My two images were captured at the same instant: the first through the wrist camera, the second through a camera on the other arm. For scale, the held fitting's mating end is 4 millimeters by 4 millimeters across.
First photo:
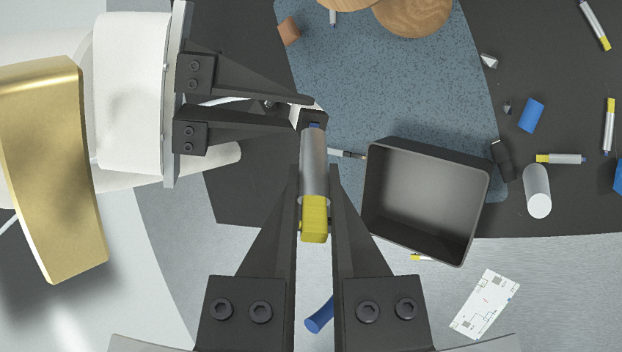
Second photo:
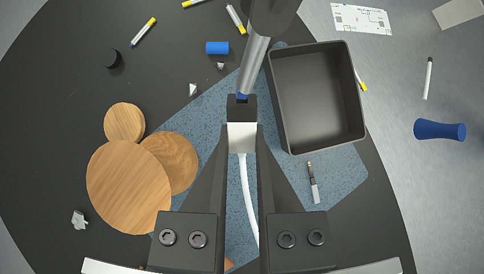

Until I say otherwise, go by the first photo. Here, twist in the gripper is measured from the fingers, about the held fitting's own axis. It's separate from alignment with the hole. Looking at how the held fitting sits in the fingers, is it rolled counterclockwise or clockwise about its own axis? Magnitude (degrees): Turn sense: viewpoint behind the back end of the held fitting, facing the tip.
Unclear from this view: probably between 15° clockwise and 13° counterclockwise. A closer look or another angle would help.
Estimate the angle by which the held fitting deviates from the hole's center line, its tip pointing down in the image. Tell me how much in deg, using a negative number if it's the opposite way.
-10
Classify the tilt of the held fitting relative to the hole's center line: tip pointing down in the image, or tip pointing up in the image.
up
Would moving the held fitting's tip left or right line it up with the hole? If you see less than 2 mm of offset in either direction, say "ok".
ok
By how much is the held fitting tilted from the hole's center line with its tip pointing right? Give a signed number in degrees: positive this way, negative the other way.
15
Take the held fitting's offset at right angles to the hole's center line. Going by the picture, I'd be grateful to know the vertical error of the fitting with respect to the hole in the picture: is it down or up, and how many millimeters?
Up, 0.8 mm
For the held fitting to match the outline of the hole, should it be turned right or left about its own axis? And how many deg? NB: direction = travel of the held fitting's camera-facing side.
Hard to tell from this view: probably between 5° left and 23° right. I'd look again from closer, or from another side.
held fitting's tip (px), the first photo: (313, 126)
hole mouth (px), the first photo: (313, 126)
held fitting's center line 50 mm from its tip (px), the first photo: (314, 213)
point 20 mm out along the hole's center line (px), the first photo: (327, 144)
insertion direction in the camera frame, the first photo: [-0.27, -0.51, 0.82]
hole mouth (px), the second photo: (241, 100)
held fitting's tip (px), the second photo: (240, 95)
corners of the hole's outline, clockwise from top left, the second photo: (236, 97), (247, 97), (247, 103), (236, 103)
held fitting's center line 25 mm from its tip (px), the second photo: (258, 41)
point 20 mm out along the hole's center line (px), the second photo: (241, 53)
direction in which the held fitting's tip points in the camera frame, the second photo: [-0.24, 0.61, 0.76]
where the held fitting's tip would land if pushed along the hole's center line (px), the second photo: (240, 101)
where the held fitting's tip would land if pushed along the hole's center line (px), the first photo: (312, 124)
